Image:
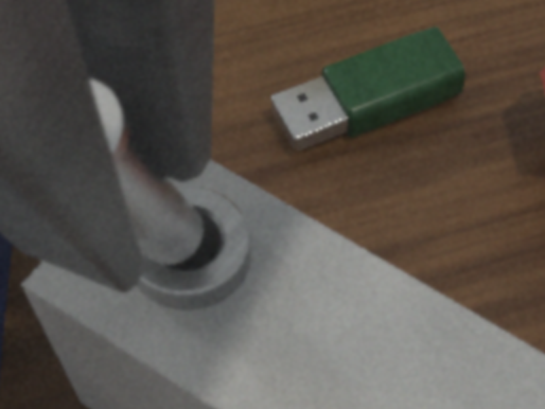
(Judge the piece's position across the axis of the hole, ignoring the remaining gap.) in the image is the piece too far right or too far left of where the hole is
too far left
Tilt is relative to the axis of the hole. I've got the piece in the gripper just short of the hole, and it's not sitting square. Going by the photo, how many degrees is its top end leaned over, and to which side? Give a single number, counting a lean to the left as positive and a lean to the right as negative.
15°
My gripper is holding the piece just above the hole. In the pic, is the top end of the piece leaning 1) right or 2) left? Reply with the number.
2
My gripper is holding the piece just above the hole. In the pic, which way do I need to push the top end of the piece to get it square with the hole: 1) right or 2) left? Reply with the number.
1
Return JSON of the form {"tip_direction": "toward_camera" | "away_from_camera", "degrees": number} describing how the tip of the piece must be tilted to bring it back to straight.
{"tip_direction": "toward_camera", "degrees": 8}
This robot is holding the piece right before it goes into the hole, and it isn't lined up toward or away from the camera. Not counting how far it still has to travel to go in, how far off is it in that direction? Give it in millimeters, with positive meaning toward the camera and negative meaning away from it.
+1.1 mm
